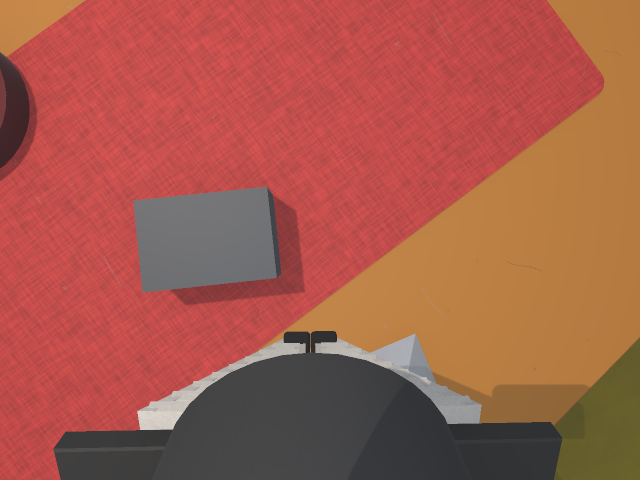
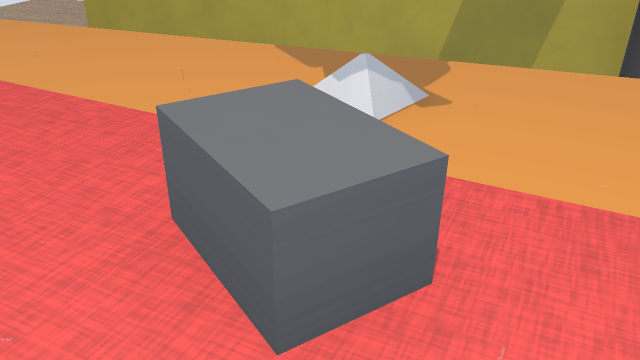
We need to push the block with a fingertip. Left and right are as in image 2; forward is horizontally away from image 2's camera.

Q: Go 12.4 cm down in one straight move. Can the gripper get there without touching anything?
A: Yes.
